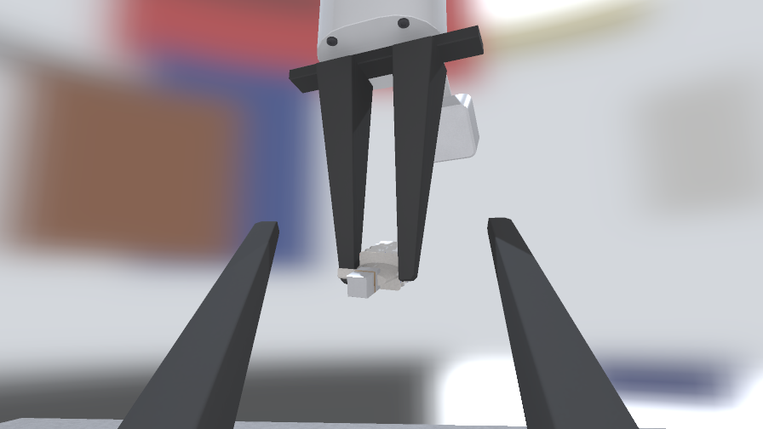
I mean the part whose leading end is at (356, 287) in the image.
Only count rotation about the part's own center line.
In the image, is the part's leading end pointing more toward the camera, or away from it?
Toward
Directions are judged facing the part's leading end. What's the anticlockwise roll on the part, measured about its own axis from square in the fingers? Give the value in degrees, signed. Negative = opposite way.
-7
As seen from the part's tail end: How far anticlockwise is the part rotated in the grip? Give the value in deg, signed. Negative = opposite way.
7
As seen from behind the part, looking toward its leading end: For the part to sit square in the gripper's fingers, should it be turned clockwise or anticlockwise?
Clockwise
